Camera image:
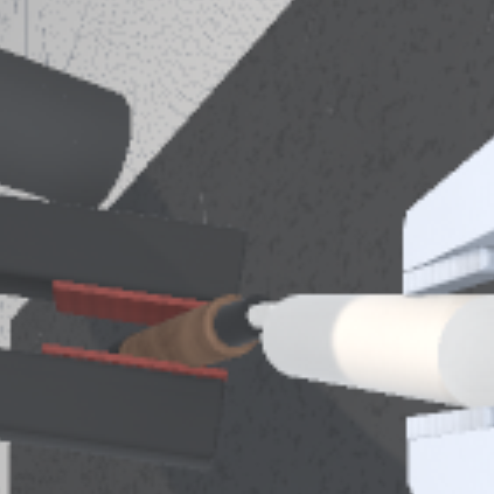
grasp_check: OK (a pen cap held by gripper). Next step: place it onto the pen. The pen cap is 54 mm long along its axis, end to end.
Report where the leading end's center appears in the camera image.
(300, 335)
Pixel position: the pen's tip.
(275, 309)
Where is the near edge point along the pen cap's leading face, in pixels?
(262, 347)
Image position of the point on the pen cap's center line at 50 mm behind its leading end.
(474, 351)
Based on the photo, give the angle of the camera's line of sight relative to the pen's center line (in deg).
25°
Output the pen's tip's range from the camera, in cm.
18.1 cm
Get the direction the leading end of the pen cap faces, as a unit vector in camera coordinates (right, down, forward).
[-0.18, -0.19, 0.96]
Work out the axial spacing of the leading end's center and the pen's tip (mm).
2.9 mm
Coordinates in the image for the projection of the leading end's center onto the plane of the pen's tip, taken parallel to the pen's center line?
(290, 338)
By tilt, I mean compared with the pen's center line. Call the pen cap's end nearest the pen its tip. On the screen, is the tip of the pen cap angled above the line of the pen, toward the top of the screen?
Yes
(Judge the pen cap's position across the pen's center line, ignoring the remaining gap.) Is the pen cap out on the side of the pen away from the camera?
Yes
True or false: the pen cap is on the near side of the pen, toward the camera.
False
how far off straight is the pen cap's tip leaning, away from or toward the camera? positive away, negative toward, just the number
+9°
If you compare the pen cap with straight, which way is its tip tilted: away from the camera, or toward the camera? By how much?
Away from the camera, 9 degrees
